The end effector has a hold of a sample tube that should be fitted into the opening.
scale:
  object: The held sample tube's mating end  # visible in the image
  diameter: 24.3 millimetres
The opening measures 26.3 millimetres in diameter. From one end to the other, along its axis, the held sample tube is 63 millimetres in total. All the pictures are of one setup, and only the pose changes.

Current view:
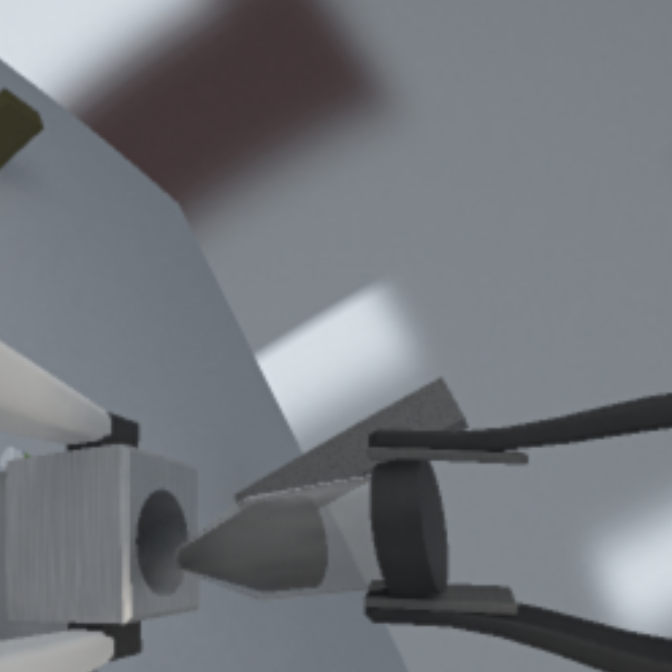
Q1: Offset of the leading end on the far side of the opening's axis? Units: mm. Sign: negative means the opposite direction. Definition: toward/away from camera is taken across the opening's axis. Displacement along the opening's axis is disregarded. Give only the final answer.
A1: 3
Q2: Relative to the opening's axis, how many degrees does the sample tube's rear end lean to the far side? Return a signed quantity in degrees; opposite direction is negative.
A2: -6
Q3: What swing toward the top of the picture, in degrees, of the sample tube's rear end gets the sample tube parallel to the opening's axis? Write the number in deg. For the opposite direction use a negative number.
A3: -6
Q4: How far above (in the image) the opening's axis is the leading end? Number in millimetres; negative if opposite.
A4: -4

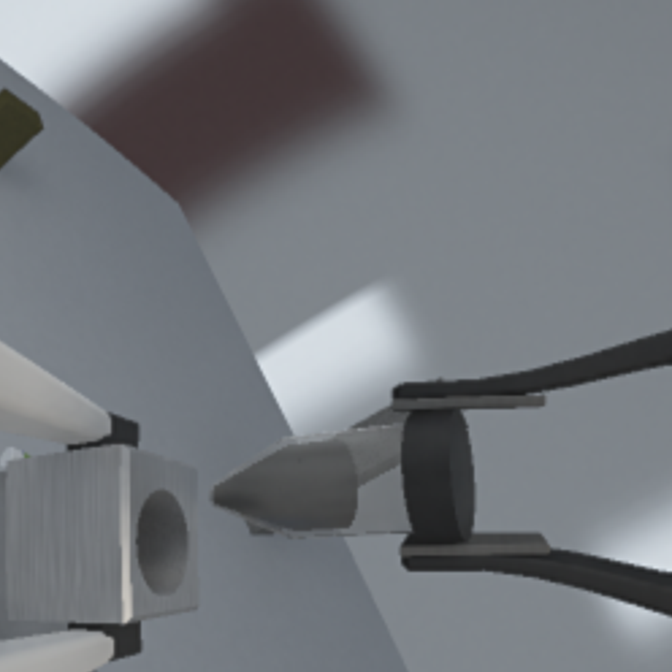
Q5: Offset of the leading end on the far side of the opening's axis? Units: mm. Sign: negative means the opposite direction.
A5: 11
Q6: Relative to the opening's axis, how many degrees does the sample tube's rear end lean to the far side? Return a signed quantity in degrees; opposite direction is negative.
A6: -9
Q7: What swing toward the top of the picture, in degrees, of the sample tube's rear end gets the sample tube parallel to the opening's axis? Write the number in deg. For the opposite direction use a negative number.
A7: -2
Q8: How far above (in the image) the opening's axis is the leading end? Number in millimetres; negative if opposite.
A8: 11

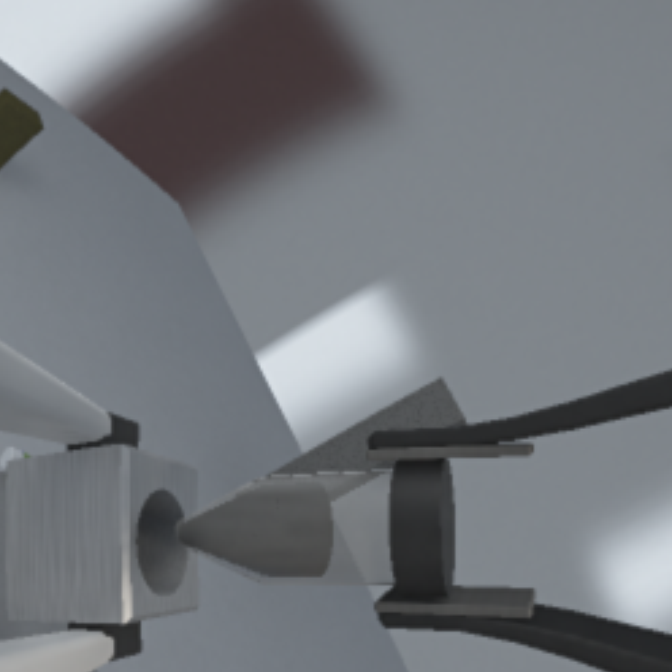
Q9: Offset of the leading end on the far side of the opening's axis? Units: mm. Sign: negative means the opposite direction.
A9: -1
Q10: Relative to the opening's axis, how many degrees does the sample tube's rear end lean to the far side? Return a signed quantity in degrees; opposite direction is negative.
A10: -4
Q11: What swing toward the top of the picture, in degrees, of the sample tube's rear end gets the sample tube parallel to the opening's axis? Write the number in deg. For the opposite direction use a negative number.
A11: 0
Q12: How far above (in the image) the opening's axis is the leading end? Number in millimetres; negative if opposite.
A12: 2

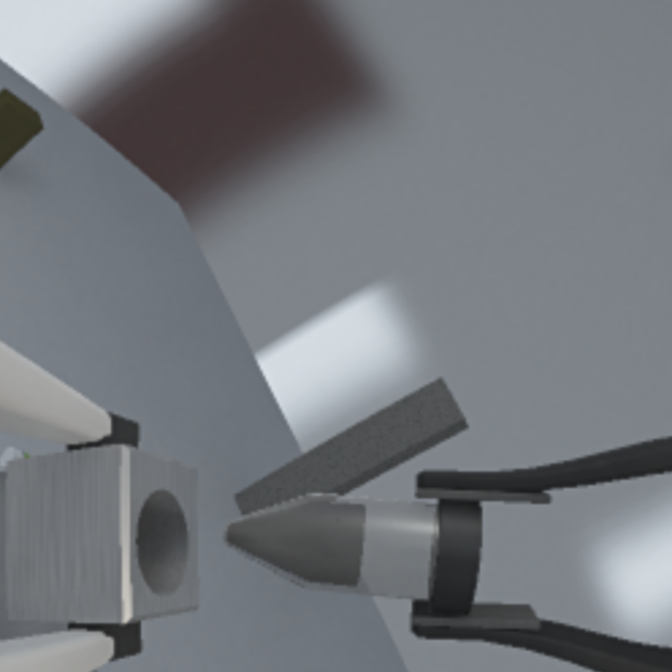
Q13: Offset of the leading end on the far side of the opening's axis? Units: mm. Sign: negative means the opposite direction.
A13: 14
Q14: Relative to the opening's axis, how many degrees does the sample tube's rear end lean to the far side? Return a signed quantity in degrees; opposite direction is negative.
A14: 7
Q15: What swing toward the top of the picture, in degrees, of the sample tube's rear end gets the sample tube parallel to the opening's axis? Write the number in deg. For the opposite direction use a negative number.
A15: 7
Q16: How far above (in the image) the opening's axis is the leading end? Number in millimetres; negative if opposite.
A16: 2

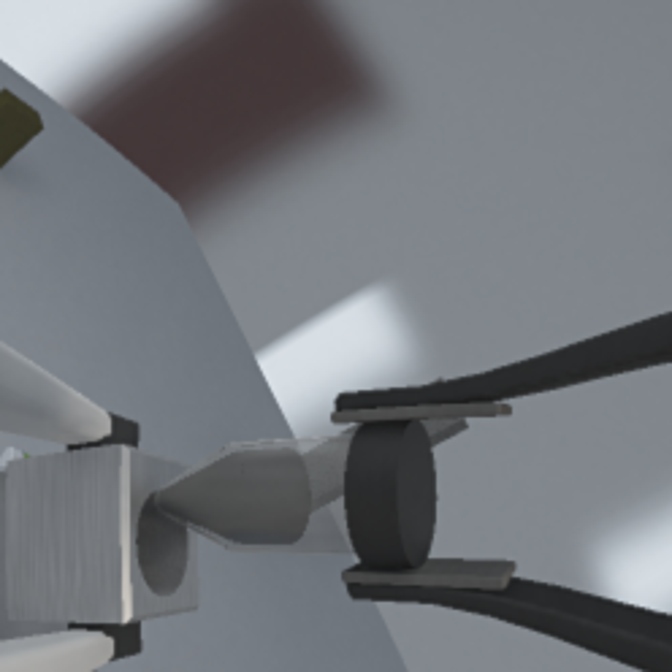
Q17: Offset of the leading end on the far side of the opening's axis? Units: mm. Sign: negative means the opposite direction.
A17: -1
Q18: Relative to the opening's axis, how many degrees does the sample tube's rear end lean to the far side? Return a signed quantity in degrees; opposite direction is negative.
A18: -10
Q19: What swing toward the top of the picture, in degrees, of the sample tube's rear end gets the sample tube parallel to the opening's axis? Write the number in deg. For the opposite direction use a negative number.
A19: 2
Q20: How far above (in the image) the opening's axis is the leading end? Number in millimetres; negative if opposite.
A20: 10
